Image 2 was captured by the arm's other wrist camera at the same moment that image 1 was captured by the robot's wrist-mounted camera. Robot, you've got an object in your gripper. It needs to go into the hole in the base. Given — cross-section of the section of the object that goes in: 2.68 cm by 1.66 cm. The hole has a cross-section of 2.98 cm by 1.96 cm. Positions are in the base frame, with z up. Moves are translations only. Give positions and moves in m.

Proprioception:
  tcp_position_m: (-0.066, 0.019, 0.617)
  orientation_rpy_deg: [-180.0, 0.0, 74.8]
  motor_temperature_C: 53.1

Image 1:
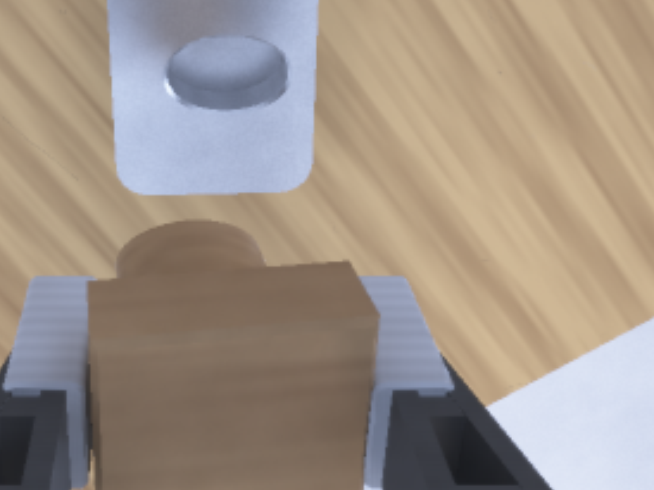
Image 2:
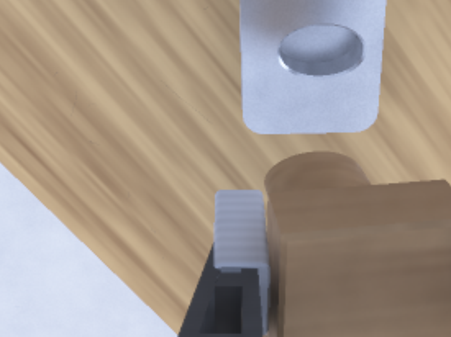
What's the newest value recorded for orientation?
[-180.0, 0.0, 74.8]
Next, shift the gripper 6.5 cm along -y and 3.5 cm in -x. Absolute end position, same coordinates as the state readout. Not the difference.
(-0.101, -0.046, 0.617)
